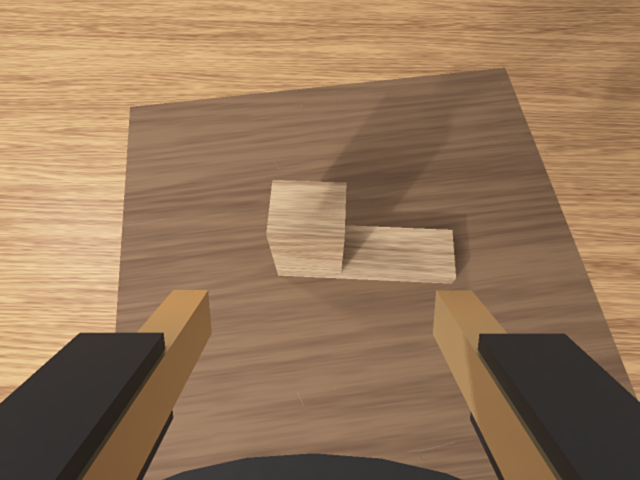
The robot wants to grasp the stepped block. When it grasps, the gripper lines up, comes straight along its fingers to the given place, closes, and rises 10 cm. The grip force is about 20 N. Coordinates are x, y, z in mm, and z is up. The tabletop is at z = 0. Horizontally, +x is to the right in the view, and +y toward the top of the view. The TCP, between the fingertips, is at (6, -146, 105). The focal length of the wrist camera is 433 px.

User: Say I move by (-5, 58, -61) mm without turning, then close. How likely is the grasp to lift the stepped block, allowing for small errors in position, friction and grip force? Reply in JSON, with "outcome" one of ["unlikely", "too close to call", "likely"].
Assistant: {"outcome": "likely"}

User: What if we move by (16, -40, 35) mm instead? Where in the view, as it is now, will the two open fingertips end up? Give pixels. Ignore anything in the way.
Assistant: (224, 427) and (541, 429)

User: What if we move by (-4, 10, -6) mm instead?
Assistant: (207, 289) and (417, 289)
